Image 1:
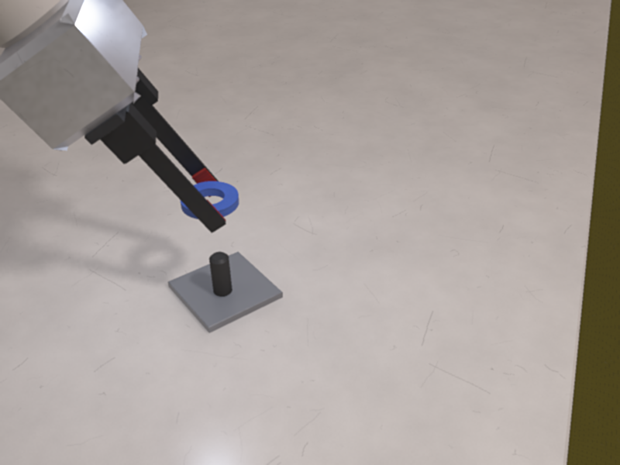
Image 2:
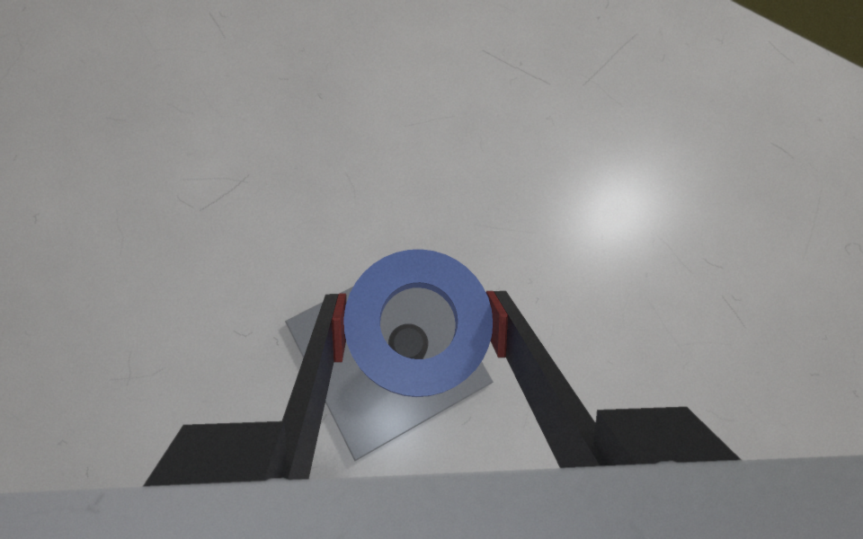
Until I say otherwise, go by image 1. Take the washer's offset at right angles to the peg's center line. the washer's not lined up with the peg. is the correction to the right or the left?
to the right

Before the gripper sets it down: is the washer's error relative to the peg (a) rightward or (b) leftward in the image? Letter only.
b

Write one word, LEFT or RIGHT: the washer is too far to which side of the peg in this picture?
LEFT

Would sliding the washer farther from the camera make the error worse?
No
